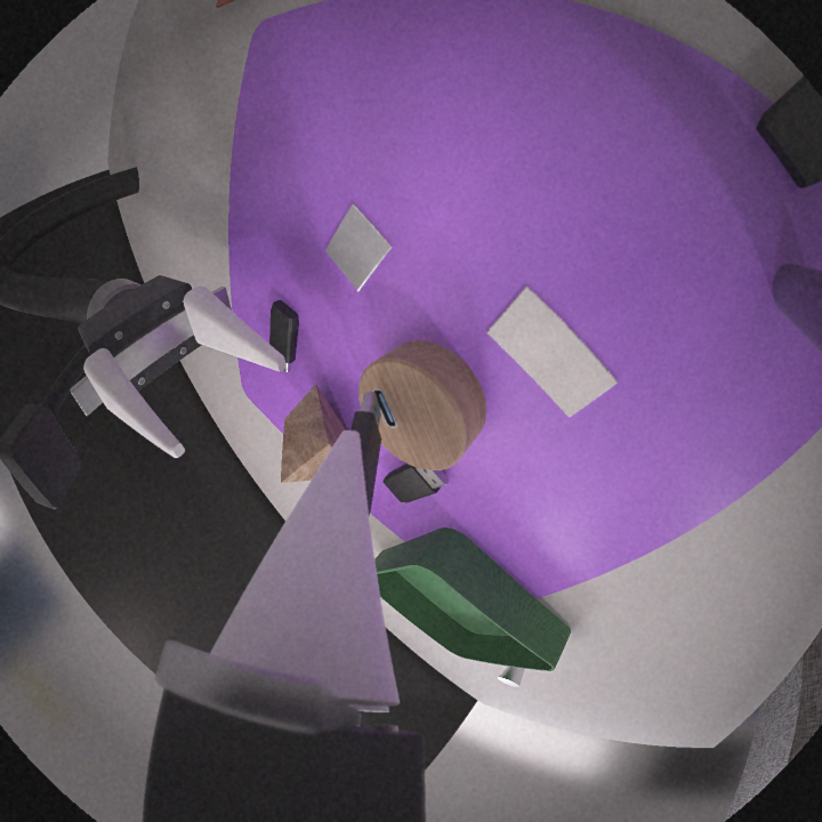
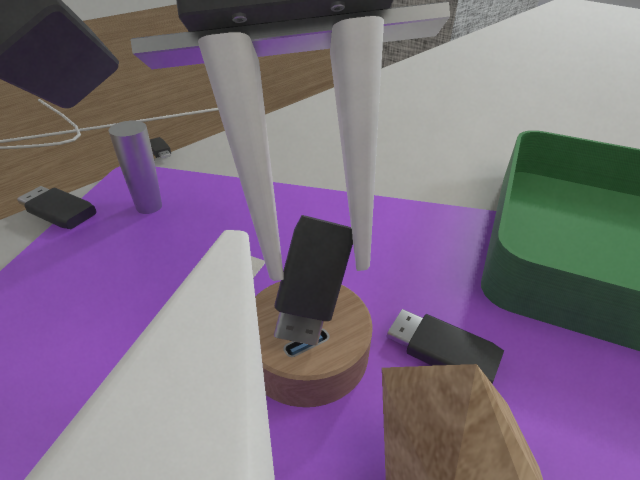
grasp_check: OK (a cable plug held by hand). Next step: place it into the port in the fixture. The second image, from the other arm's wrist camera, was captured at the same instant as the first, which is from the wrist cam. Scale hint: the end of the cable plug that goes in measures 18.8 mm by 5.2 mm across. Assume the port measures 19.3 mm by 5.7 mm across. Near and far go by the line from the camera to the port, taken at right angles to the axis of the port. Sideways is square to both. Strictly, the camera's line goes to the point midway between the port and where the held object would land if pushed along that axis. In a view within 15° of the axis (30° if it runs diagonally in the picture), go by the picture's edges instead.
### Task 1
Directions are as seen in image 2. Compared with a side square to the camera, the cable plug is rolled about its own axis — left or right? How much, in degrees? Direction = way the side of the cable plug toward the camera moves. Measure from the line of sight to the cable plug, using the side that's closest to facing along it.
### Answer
12° right
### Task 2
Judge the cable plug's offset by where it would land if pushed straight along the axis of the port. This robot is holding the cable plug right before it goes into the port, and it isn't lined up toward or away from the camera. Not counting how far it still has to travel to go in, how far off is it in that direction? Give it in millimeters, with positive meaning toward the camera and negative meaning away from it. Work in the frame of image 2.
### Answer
+2.6 mm
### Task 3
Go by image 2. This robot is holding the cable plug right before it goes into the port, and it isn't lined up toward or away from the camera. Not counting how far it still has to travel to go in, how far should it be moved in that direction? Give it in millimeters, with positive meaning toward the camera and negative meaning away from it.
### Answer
-2.6 mm
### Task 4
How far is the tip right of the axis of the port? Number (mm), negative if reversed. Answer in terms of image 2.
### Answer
-4.7
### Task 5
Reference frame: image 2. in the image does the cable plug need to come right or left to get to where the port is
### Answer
right
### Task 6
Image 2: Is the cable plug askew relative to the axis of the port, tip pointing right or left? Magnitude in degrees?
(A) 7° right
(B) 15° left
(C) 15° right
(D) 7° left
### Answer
B
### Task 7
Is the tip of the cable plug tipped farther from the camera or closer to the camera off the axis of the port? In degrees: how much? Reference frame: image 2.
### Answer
31° closer
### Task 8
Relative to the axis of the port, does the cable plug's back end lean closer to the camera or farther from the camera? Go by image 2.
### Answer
farther
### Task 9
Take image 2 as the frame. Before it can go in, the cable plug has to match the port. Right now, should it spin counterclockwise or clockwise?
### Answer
counterclockwise
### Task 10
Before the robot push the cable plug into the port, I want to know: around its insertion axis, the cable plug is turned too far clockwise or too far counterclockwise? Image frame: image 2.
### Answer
Too far clockwise
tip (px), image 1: (373, 404)
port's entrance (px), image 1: (384, 408)
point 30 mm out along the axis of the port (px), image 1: (339, 445)
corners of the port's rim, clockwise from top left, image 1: (372, 390), (381, 389), (396, 426), (388, 426)
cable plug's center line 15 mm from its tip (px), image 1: (367, 433)
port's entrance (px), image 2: (306, 342)
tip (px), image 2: (295, 339)
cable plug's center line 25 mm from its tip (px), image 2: (310, 283)
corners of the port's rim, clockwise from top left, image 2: (283, 347), (322, 328), (329, 337), (290, 357)
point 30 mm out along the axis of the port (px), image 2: (306, 294)
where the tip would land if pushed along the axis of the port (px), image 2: (295, 347)
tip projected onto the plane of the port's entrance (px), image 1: (380, 398)
